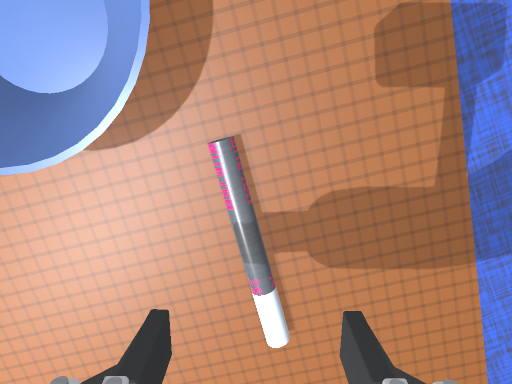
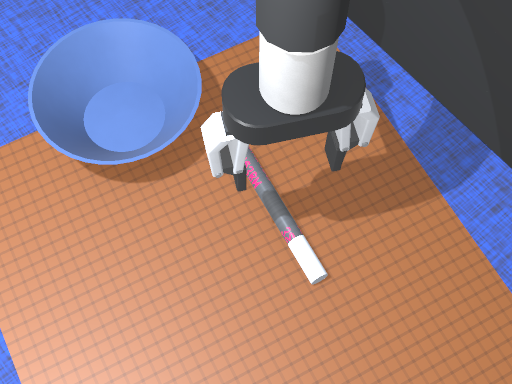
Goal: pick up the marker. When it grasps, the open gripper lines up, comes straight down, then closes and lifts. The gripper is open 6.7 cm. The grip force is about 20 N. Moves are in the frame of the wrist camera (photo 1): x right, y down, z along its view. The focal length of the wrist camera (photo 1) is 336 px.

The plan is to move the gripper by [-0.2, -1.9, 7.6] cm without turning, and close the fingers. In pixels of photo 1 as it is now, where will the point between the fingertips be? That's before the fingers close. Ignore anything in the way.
[253, 250]

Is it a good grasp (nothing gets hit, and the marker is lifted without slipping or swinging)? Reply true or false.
false
